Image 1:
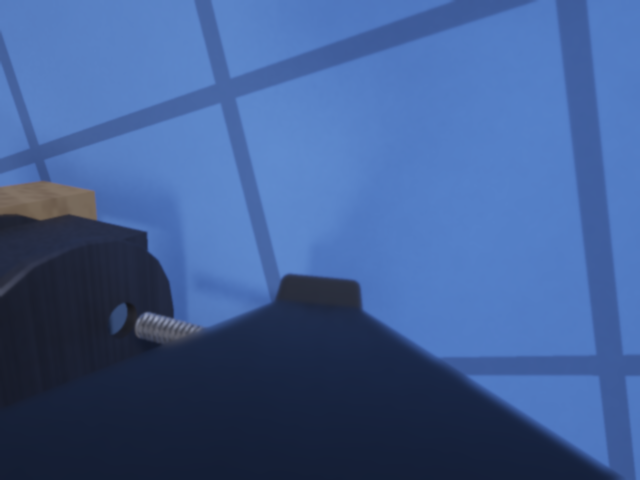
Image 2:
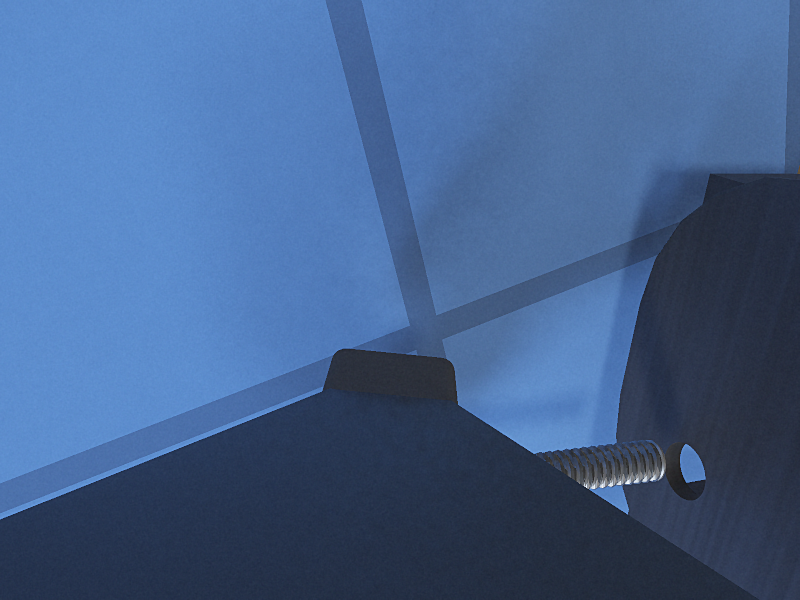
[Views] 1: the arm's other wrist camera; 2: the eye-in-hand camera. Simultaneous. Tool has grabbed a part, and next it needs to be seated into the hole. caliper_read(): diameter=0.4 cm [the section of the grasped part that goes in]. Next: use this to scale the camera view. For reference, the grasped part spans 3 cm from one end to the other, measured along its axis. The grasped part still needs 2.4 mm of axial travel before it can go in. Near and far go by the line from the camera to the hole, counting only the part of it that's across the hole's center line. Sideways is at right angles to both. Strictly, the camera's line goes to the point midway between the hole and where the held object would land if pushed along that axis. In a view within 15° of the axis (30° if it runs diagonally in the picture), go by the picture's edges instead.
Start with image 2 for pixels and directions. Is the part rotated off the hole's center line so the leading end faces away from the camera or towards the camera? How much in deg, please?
3° towards
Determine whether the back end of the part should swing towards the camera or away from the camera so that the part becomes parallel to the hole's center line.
Towards
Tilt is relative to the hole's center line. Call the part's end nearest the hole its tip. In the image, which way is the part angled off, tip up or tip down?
Tip down
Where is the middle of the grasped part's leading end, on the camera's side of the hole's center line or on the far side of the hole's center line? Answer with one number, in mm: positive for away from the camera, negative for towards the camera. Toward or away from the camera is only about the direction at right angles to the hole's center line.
0.7
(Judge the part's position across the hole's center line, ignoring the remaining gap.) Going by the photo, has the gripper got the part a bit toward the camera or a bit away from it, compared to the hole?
A bit away from the camera, 0.7 mm.
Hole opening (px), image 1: (122, 320)
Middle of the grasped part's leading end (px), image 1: (143, 324)
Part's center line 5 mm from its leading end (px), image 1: (171, 332)
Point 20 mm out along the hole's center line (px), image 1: (238, 358)
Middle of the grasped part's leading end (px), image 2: (654, 459)
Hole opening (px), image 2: (683, 471)
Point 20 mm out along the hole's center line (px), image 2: (495, 503)
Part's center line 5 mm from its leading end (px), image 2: (608, 465)
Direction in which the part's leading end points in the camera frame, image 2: [0.96, -0.05, 0.28]
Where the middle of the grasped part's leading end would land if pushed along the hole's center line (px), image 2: (675, 456)
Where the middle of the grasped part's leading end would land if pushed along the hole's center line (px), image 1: (130, 320)
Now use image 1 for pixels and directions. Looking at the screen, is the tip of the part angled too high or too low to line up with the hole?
Too low
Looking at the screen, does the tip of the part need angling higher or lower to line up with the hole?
Higher
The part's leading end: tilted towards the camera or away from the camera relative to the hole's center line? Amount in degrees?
2° towards
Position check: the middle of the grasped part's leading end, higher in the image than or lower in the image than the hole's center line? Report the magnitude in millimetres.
0.4 mm higher
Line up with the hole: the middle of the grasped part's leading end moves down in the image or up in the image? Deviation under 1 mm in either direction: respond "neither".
neither
